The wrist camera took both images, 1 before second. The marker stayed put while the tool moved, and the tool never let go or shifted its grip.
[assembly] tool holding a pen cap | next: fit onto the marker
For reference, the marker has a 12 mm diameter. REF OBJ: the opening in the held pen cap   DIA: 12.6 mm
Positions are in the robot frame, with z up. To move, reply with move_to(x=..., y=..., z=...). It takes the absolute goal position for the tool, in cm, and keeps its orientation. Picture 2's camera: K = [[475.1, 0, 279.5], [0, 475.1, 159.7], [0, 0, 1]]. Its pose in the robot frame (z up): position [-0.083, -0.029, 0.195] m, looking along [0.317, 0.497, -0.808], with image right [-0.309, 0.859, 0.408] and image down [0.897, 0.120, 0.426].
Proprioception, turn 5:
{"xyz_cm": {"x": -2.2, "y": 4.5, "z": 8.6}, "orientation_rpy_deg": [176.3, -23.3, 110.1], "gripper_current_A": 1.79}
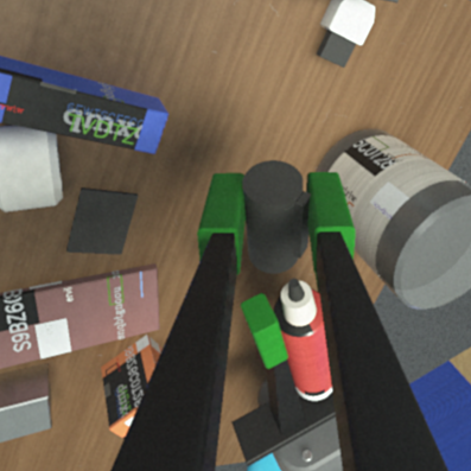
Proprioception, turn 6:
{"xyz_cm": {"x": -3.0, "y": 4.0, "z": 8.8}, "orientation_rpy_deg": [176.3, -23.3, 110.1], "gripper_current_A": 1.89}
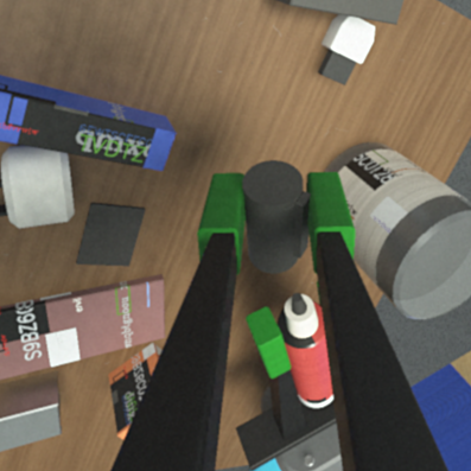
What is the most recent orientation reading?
[176.3, -23.3, 110.1]

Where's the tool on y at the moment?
4.0

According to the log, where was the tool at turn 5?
{"x": -2.2, "y": 4.5, "z": 8.6}

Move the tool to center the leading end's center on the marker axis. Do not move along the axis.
move_to(x=-3.2, y=4.3, z=9.0)
